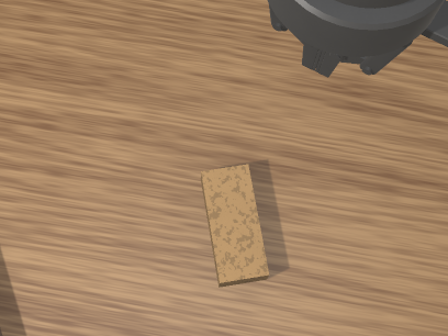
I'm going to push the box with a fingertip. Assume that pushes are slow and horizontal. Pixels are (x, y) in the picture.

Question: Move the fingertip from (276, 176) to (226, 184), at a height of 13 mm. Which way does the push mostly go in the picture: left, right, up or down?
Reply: left

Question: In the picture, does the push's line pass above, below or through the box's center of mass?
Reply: Above it

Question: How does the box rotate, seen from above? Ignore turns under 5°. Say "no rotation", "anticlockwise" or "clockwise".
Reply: anticlockwise
